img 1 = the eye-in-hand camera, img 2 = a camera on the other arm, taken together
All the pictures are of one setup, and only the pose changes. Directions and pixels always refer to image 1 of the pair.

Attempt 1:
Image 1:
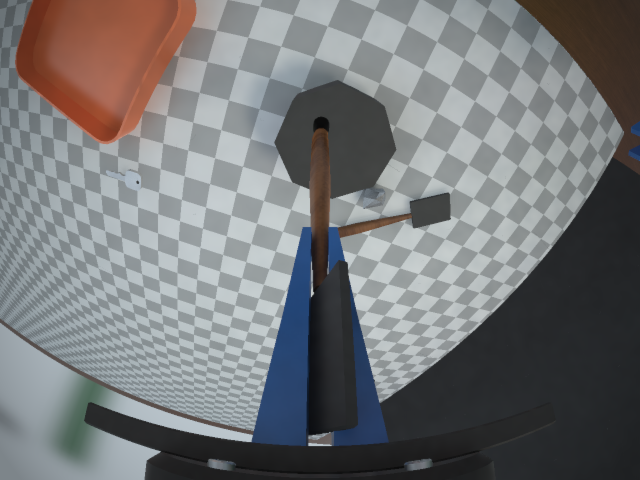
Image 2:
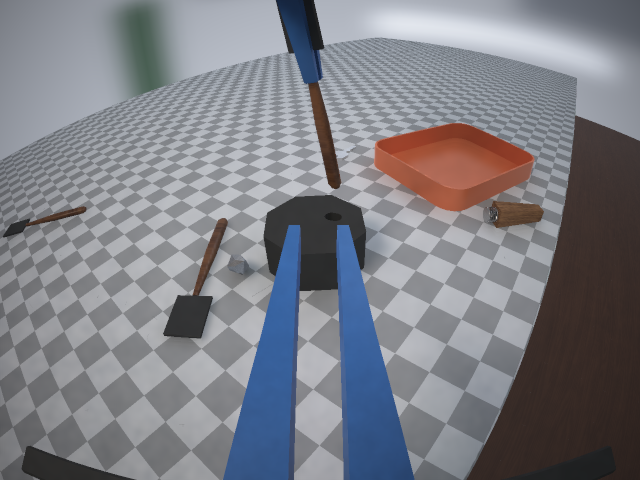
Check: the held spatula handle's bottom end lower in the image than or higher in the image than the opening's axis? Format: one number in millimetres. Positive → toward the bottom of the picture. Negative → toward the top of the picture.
-2
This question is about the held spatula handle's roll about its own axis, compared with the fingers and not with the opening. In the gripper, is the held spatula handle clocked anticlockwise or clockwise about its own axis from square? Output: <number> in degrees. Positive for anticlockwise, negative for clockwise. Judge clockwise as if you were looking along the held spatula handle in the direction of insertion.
-23
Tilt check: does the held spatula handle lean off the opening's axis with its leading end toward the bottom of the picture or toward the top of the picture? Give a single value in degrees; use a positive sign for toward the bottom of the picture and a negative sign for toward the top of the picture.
-10
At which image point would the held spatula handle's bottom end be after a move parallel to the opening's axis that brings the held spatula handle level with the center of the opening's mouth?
x=320, y=123
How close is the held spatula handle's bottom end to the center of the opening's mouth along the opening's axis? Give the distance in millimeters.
27 mm

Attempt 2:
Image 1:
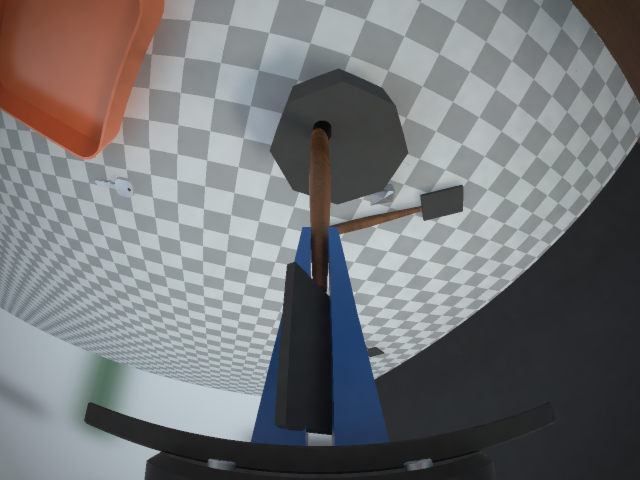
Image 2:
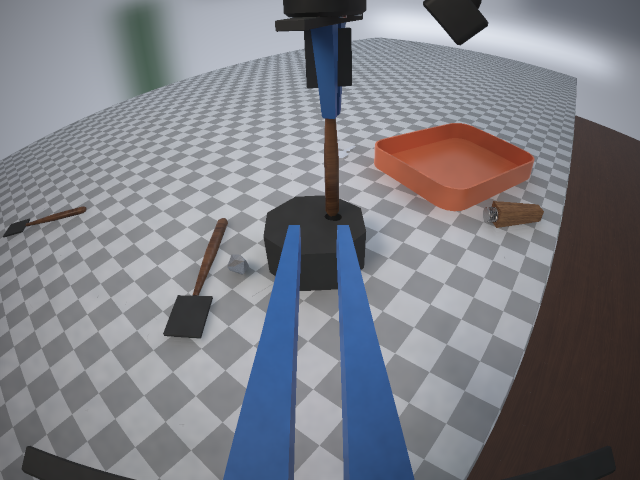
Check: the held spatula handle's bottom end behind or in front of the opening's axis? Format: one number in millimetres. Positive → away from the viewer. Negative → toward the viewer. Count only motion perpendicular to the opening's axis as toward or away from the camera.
1
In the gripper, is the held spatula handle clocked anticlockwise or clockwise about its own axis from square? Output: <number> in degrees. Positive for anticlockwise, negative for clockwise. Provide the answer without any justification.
29
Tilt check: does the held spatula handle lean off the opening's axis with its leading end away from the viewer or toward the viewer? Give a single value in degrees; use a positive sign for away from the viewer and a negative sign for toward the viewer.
0
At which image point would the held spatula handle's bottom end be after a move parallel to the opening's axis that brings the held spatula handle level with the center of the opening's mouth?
x=319, y=133
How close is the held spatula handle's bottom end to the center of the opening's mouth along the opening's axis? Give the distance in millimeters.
1 mm

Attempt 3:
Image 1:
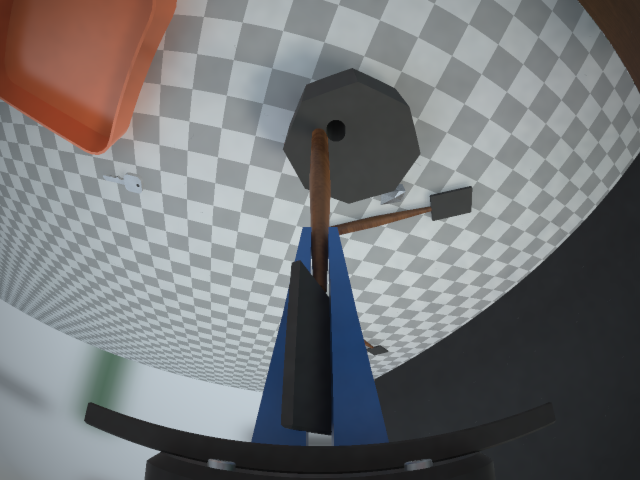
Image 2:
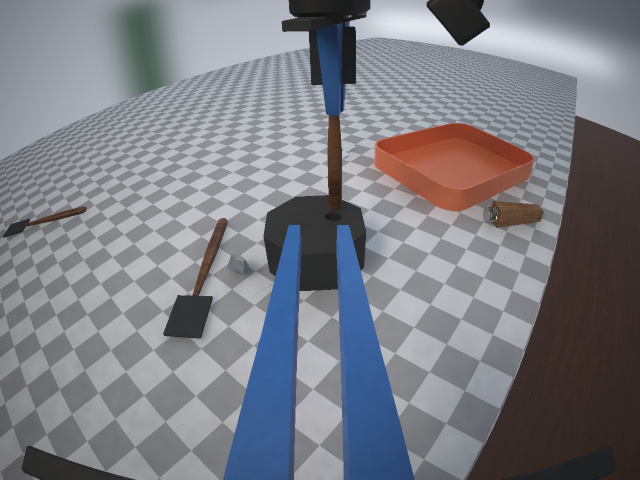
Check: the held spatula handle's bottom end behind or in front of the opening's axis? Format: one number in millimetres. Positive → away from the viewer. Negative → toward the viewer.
1
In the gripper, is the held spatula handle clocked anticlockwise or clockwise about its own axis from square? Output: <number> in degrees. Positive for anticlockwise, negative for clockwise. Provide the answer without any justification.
24
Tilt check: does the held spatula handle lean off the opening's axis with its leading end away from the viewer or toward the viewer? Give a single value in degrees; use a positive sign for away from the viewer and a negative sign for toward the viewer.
1
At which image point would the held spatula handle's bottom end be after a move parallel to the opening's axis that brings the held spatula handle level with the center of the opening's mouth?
x=320, y=132
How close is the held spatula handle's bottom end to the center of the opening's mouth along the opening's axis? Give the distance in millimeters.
2 mm

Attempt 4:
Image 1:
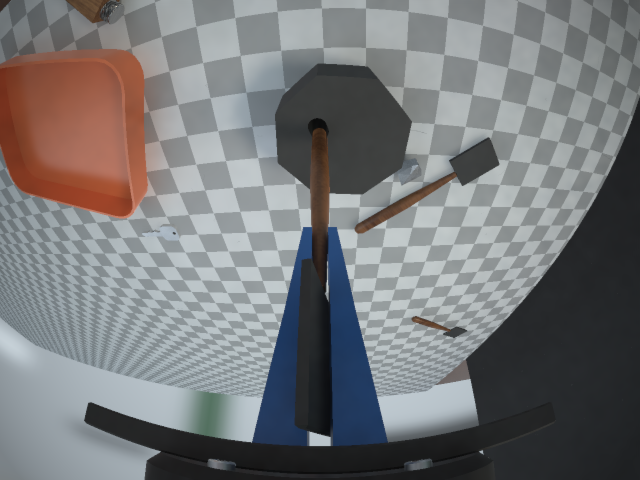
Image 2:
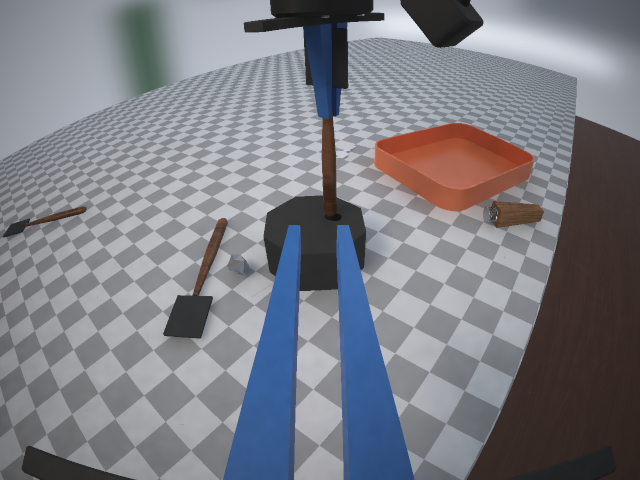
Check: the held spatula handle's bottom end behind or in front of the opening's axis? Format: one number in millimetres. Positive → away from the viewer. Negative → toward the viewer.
2
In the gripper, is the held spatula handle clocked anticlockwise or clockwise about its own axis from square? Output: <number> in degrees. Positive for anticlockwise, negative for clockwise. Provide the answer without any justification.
13
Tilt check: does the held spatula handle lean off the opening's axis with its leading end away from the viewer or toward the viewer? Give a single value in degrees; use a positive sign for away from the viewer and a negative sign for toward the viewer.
0
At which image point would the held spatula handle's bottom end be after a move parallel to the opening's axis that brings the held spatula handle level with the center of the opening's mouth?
x=319, y=132
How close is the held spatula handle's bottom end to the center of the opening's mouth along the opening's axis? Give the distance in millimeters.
1 mm
